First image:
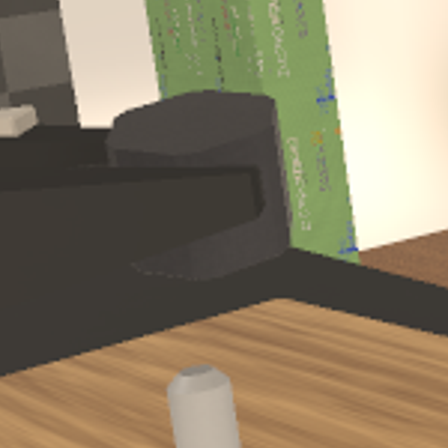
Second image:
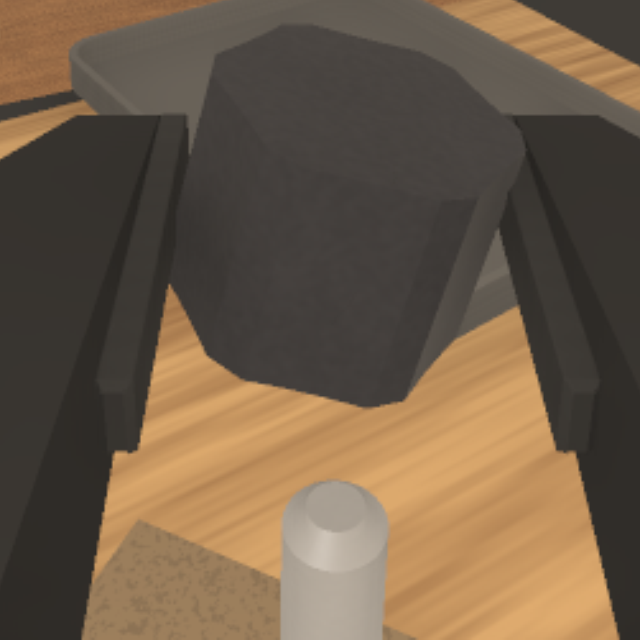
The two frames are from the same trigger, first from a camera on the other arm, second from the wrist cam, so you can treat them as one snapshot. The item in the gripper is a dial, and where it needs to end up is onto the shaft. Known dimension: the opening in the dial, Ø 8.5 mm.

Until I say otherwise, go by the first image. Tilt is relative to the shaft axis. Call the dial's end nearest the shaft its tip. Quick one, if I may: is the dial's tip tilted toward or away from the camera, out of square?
Away
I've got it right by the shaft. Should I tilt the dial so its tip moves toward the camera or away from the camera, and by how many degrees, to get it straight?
Tip toward the camera, 13.3°
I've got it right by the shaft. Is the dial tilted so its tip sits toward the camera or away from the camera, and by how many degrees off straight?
Tip away from the camera, 13.3°
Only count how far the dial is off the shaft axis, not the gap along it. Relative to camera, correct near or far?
Near
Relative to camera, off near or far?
Far
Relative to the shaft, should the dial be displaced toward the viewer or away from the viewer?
Toward the viewer
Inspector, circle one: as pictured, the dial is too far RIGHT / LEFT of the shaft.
Right
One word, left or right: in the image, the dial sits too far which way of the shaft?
right
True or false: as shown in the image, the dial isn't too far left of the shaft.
True
